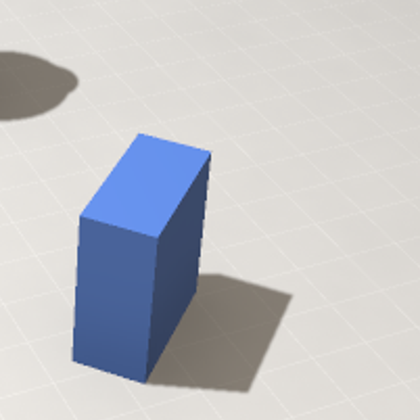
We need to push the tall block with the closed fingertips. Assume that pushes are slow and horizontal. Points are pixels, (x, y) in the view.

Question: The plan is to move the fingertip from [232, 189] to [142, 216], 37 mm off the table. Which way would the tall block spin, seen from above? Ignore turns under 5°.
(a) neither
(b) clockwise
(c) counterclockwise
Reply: c
